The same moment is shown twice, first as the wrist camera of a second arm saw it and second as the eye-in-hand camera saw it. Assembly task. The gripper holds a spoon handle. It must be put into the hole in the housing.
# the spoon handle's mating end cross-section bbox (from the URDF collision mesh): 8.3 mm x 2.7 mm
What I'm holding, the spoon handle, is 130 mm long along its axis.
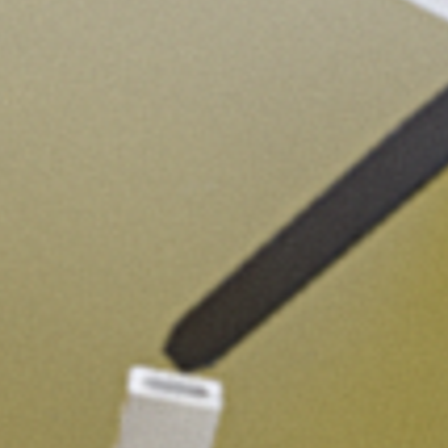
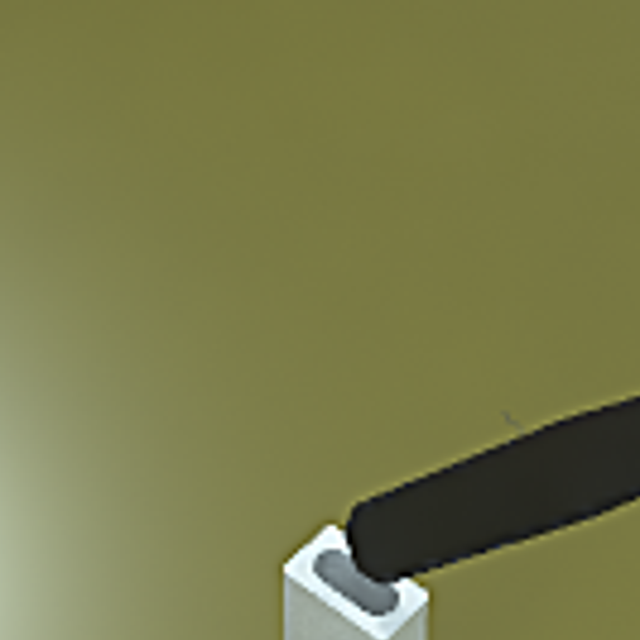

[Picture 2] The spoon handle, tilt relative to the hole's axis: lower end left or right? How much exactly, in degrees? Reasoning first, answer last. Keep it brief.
Lower end at (357, 549)
30 mm back along its center line: (498, 497)
If it were straight, that would be at (363, 352)
The difference has a component of 138.4 px right
At about 11.84 px/mm, that's 138.4 / 11.84 = 11.7 mm
Its back end leans asin(11.7 / 30) = 23° that way, so its lower end points left
Answer: 23° left
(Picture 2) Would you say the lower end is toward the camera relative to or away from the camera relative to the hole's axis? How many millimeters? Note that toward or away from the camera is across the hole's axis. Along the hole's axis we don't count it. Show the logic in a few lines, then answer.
Picture 2: lower end at (357, 549), hole at (355, 582)
Picture 1: lower end at (173, 362), hole at (175, 387)
Let g be the gap along the axis, d the offset away from picture 2's camera, and s the offset to the right in picture 2
s ≈ 0.0 mm
In picture 2 it looks 3.1 mm out along the axis: 0.55 g + 0.83 d = 3.1
In picture 1 it looks 3.3 mm out along the axis: 0.88 g + 0.34 d + 0.33 s = 3.3
Solving: g = 3.1 mm, d = 1.7 mm
Answer: 1.7 mm away
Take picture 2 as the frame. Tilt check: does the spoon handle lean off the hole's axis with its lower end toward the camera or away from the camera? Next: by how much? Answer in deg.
24° away
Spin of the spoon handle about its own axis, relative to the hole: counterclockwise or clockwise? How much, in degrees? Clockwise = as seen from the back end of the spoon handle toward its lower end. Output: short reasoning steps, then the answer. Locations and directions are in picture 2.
Across its lower end, its midline runs from (348, 525) to (365, 574)
Matched to the hole, that would run from (340, 530) to (373, 569)
So it's rolled about 23° clockwise
Answer: 23° clockwise
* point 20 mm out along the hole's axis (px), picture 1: (205, 258)
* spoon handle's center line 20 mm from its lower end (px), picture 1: (278, 271)
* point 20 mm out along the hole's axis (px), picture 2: (360, 459)
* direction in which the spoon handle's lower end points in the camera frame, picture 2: [-0.47, 0.16, 0.87]
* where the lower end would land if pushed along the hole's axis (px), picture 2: (356, 568)
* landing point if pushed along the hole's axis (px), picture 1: (168, 381)
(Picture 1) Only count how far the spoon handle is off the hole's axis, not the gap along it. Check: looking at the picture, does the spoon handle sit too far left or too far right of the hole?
Too far left
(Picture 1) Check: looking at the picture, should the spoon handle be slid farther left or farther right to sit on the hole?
Farther right
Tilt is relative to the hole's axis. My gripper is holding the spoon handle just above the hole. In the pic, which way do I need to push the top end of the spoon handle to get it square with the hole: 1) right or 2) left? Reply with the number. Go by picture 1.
2
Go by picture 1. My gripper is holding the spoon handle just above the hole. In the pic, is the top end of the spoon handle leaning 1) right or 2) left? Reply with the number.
1
